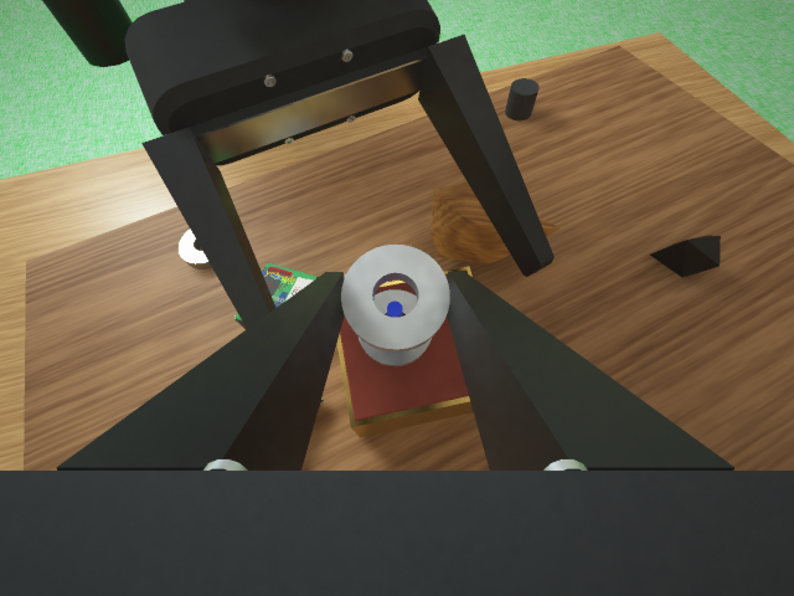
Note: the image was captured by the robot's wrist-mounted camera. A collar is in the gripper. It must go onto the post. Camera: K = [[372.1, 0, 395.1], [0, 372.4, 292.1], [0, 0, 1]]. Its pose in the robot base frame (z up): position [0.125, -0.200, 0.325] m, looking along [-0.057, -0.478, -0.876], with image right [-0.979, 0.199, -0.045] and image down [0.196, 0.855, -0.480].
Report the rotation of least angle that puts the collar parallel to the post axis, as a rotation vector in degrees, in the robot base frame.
[0, 0, 0]

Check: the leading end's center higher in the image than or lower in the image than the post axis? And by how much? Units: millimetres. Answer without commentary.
0.0 mm

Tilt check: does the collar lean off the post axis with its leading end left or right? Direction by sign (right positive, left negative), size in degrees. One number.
0

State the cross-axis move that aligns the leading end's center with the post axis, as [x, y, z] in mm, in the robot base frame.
[0.3, 0.0, 0.0]

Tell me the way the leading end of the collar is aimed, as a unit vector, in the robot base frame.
[0.00, -0.22, -0.98]
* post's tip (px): (394, 308)
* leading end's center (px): (395, 300)
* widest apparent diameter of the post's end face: 16 px
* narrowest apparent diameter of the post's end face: 15 px
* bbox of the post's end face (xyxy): [386, 301, 402, 316]
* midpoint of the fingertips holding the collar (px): (395, 291)
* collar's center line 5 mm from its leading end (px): (395, 297)
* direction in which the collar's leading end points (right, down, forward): [0.00, 0.28, 0.96]
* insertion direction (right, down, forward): [0.00, 0.28, 0.96]
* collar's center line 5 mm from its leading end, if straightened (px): (395, 297)
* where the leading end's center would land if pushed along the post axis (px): (395, 308)
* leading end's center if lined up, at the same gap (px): (394, 300)
